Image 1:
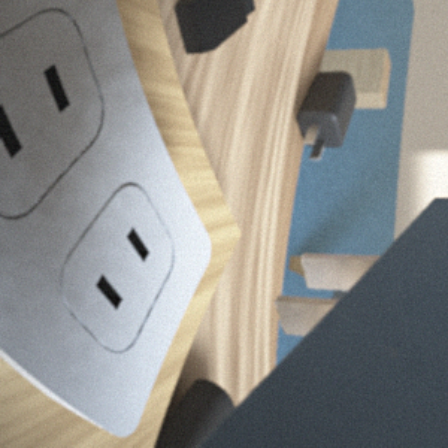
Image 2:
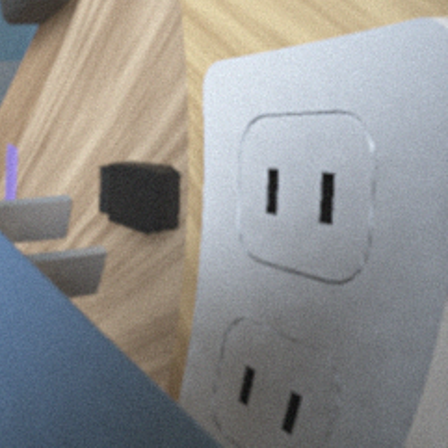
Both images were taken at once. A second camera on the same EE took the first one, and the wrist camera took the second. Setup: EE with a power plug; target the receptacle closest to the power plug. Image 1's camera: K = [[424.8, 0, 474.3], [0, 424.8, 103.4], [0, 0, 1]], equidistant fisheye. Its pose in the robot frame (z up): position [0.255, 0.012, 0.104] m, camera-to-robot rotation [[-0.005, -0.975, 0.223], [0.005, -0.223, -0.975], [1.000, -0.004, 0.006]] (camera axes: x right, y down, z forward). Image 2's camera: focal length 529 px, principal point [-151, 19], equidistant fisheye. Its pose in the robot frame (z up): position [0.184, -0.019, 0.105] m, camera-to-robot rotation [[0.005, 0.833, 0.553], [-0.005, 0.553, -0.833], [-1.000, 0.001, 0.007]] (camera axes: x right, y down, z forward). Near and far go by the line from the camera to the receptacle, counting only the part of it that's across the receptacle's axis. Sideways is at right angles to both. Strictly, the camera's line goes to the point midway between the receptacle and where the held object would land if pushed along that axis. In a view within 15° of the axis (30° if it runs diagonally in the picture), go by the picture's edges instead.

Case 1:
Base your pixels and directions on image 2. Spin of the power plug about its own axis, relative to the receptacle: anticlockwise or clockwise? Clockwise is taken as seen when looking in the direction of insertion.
clockwise
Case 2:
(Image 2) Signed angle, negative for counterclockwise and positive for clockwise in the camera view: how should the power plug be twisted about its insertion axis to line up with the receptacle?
-20°
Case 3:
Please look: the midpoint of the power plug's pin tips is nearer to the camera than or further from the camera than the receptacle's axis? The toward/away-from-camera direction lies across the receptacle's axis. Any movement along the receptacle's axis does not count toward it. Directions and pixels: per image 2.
further
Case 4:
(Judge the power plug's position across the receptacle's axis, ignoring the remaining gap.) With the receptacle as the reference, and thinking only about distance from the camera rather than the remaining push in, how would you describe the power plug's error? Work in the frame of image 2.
Further from the camera than the target
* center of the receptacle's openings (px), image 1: [124, 268]
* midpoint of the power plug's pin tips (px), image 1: [292, 291]
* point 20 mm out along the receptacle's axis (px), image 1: [199, 286]
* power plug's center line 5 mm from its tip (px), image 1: [321, 293]
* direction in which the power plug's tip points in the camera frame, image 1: [-1.00, 0.04, -0.03]
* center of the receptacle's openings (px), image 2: [298, 195]
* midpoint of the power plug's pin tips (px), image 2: [84, 241]
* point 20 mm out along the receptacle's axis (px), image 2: [205, 216]
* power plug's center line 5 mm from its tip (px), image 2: [48, 245]
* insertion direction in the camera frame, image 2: [1.00, 0.00, -0.01]
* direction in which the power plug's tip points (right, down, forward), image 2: [1.00, -0.02, -0.05]
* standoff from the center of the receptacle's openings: 38.5 mm
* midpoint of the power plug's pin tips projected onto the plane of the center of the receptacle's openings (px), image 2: [291, 200]
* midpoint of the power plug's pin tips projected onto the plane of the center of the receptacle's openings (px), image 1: [124, 258]
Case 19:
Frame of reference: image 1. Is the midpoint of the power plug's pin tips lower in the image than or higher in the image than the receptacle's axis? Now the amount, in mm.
higher, 1.8 mm
